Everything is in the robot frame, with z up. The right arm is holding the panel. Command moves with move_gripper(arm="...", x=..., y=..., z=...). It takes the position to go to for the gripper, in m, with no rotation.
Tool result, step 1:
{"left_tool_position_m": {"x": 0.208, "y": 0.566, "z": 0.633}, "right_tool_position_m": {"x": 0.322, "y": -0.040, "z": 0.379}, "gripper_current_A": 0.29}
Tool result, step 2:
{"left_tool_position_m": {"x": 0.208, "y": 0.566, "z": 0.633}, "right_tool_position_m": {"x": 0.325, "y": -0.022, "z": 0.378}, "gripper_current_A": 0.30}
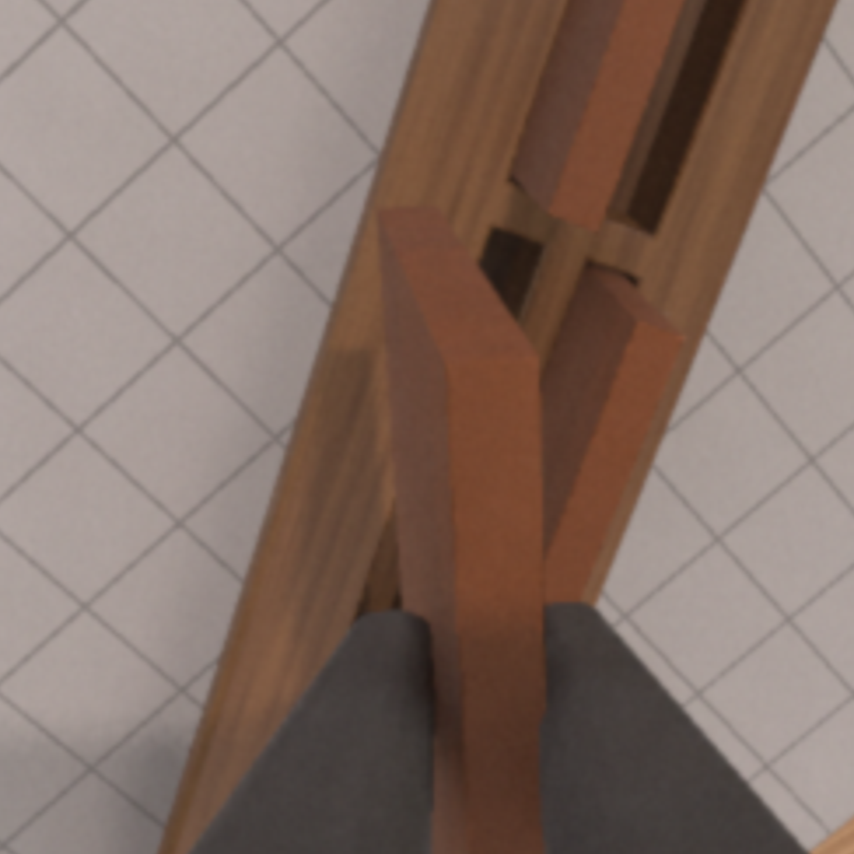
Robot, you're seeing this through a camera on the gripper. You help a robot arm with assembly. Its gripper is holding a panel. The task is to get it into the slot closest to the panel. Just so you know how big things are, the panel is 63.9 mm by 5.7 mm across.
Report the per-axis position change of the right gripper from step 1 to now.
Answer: {"x": 0.003, "y": 0.018, "z": -0.001}
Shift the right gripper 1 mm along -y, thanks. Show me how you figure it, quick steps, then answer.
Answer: Now at {"x": 0.325, "y": -0.022, "z": 0.378}
Move by {"x": 0.000, "y": -0.001, "z": 0.000}
x: 0.325 + 0.000 = 0.325
y: -0.022 - 0.001 = -0.023
z: 0.378 + 0.000 = 0.378
Answer: move_gripper(arm="right", x=0.325, y=-0.023, z=0.378)
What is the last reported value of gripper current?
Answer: 0.30 A
